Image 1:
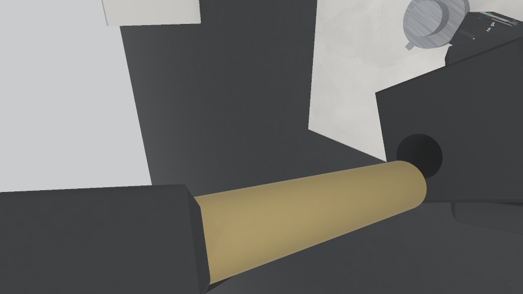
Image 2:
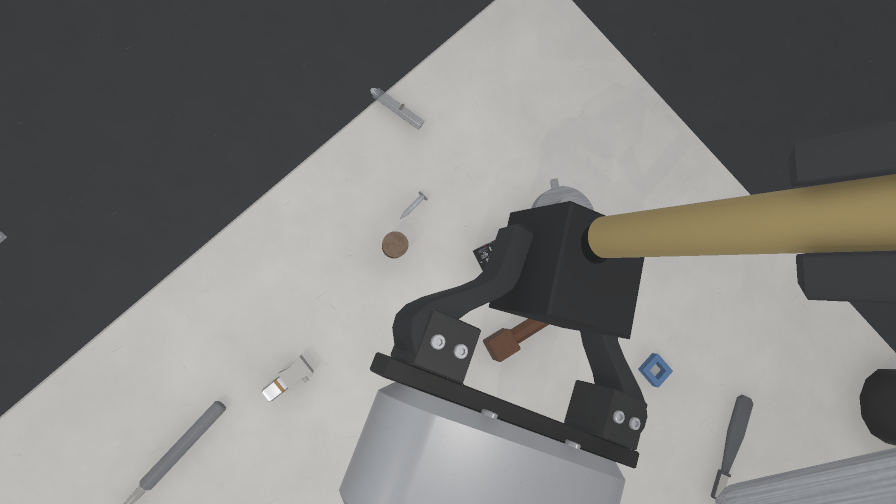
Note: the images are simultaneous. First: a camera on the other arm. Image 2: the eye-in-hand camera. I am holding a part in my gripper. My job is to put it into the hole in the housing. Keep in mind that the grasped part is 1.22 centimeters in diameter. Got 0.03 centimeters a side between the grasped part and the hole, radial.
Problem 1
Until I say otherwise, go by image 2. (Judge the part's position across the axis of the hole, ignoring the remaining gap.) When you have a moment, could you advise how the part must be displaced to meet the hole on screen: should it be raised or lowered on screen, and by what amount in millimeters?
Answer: Lowered, 2 mm
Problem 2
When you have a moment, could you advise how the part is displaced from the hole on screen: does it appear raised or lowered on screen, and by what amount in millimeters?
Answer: Raised, 2 mm
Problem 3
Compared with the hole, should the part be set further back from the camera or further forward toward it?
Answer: Further back
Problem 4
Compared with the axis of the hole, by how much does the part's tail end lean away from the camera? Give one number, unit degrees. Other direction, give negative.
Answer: -4
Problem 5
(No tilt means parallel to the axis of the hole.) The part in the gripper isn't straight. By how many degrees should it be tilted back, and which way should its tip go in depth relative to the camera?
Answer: 4°, tip toward the camera
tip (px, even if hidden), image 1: [402, 184]
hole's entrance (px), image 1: [417, 156]
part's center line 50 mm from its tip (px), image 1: [223, 232]
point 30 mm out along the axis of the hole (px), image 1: [343, 160]
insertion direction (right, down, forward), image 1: [0.84, -0.01, 0.54]
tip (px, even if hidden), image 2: [603, 237]
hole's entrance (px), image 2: [596, 243]
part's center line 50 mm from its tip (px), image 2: [772, 223]
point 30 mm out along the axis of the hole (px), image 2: [676, 238]
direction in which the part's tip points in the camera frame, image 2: [-0.38, 0.04, 0.92]
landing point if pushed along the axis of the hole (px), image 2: [579, 239]
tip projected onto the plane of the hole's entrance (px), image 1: [424, 181]
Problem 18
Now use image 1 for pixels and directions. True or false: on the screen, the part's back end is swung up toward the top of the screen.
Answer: False
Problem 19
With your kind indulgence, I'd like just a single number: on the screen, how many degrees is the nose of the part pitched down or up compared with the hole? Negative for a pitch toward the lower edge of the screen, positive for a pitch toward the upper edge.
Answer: +4°
